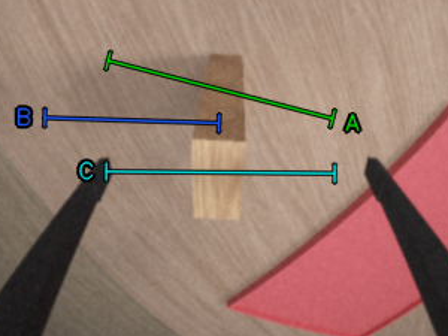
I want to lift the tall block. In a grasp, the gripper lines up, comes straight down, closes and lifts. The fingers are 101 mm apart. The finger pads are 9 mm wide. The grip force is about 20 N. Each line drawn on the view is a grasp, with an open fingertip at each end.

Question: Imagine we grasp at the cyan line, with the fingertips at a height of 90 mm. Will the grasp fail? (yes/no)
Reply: no
